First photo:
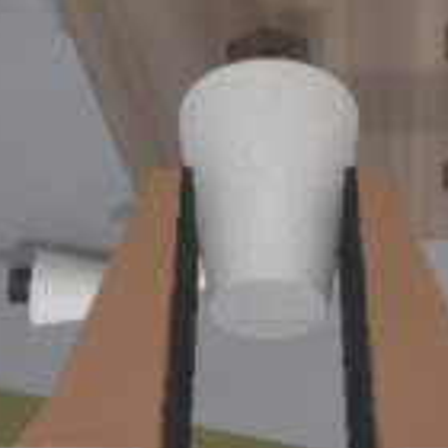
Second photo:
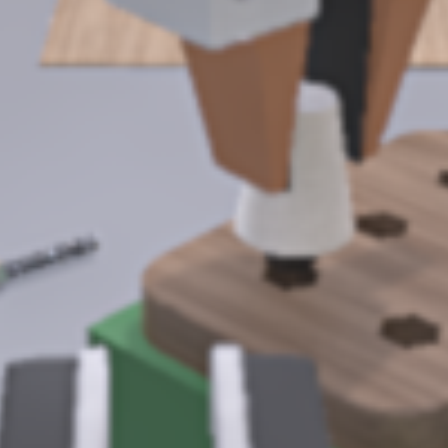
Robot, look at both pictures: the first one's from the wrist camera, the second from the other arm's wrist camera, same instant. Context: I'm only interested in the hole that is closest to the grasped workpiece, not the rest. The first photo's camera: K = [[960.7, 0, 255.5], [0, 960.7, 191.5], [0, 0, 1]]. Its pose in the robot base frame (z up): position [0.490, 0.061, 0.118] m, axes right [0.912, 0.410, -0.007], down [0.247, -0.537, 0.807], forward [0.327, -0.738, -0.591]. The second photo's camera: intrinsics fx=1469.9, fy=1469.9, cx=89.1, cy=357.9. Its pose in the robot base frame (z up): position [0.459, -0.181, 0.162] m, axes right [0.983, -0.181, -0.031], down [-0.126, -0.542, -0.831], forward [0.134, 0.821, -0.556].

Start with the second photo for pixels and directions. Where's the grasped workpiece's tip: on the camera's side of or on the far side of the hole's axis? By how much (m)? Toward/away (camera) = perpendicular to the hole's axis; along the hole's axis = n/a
camera's side, 0.0001 m
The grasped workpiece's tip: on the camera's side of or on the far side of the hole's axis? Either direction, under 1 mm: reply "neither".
neither
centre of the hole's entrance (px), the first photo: (268, 58)
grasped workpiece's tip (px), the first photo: (268, 77)
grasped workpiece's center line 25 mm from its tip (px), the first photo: (268, 300)
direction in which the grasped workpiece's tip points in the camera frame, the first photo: [0.01, -0.81, 0.59]
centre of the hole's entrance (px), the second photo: (290, 275)
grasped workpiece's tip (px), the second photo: (291, 261)
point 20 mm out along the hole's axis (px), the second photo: (296, 152)
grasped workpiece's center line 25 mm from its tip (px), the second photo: (300, 104)
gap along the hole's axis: 0.0024 m
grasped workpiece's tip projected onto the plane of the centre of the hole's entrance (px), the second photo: (291, 275)
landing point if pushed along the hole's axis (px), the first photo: (268, 60)
